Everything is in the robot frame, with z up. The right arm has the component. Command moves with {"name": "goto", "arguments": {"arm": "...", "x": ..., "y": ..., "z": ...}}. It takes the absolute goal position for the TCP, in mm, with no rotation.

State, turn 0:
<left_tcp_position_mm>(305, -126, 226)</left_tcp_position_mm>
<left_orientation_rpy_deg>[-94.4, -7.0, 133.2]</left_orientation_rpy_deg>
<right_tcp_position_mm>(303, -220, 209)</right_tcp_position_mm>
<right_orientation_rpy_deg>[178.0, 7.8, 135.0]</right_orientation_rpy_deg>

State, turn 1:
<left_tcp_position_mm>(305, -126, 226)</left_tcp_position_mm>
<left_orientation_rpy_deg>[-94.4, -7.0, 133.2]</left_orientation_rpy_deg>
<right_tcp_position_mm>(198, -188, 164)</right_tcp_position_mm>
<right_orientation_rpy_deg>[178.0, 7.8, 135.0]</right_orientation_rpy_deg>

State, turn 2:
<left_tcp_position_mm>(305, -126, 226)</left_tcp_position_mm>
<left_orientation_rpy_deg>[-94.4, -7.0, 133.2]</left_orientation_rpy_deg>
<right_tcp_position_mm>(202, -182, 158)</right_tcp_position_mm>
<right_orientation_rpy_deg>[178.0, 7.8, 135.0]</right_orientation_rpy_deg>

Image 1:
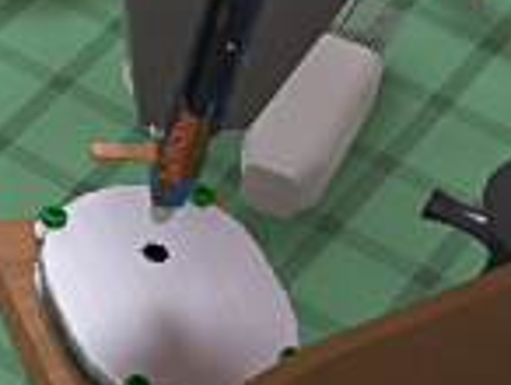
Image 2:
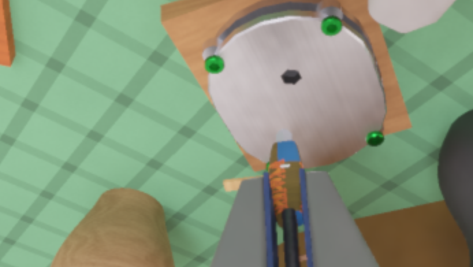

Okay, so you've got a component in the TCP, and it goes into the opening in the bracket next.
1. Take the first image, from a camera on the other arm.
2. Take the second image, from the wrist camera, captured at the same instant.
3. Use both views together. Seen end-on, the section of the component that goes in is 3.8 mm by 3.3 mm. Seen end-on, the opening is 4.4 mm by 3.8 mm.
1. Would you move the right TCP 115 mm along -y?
{"name": "goto", "arguments": {"arm": "right", "x": 202, "y": -297, "z": 158}}
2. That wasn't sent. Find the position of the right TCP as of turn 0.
(303, -220, 209)
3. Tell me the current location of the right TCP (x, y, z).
(202, -182, 158)
